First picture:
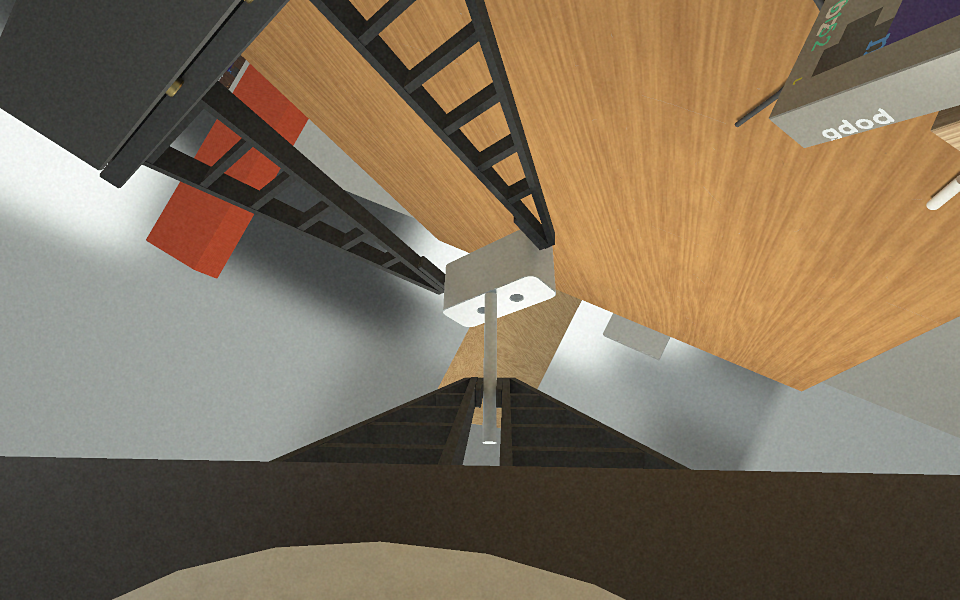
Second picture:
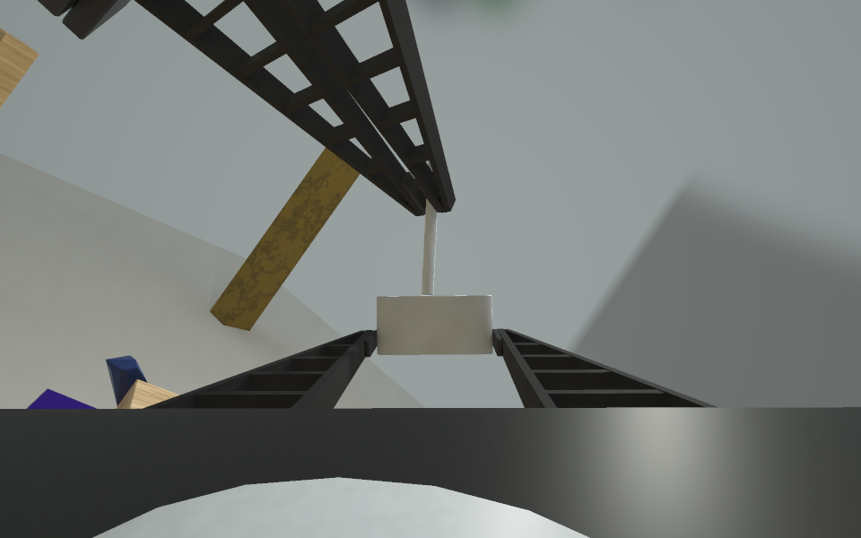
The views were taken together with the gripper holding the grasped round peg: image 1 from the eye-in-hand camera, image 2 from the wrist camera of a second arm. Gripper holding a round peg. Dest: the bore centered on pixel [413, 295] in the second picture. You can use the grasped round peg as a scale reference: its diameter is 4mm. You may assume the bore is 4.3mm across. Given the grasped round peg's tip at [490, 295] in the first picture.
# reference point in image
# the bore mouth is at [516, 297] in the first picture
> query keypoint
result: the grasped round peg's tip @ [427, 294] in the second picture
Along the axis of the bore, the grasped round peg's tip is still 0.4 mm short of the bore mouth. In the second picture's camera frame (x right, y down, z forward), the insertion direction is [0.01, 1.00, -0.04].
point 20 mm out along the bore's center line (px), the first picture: [518, 353]
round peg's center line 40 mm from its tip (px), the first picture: [489, 419]
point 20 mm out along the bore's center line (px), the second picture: [412, 238]
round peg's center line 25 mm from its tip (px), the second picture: [431, 219]
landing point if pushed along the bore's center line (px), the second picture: [427, 295]
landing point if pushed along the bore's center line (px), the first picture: [490, 293]
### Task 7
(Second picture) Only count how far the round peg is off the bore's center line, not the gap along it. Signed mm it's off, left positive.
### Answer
-5 mm
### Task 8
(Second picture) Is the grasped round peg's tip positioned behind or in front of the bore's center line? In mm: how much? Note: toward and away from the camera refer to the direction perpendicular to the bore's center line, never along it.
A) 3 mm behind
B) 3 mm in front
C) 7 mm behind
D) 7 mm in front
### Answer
D
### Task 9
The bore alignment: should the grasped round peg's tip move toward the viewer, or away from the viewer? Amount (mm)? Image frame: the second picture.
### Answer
away, 7 mm
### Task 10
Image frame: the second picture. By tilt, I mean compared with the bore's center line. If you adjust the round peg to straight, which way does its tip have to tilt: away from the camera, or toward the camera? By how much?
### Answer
Away from the camera, 4 degrees
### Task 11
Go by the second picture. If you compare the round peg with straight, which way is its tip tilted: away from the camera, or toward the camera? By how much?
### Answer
Toward the camera, 4 degrees
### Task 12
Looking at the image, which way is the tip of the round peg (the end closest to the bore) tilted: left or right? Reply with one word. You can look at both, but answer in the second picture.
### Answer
left
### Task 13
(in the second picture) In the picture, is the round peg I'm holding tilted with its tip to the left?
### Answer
Yes
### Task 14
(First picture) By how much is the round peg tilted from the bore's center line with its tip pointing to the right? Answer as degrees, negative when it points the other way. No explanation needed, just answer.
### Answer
0
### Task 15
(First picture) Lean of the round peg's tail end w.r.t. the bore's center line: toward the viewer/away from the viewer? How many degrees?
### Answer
away, 6°
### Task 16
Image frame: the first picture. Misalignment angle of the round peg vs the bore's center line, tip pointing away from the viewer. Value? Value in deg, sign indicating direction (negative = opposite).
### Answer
-6
